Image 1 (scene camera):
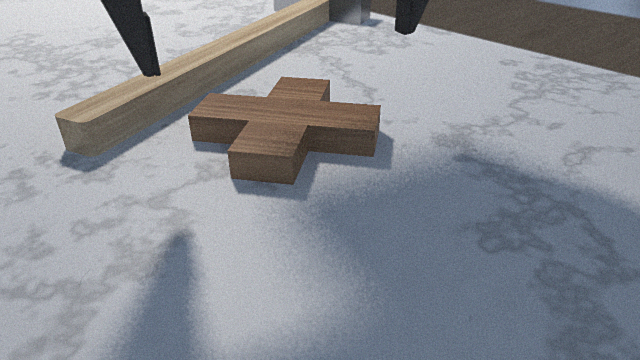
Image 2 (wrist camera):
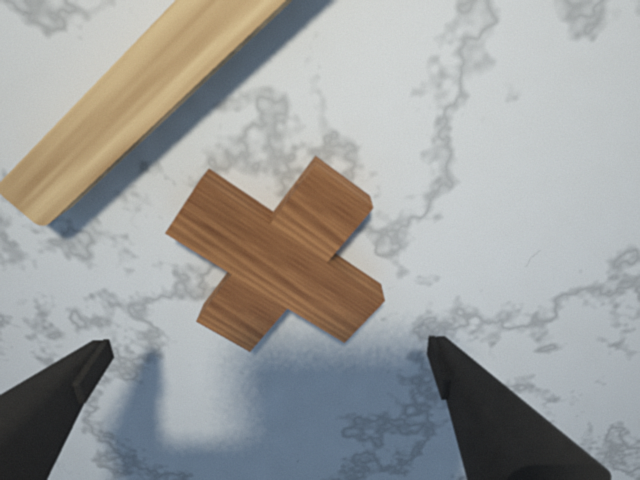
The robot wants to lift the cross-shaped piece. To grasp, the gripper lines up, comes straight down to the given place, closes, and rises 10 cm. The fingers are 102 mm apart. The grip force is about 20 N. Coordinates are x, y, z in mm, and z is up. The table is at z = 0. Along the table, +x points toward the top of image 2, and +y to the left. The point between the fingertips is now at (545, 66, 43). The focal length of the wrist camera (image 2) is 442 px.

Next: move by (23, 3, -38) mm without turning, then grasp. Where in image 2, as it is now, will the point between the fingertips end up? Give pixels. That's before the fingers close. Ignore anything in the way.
(269, 233)

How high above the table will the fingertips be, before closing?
5 mm

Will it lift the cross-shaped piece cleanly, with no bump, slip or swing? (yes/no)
yes
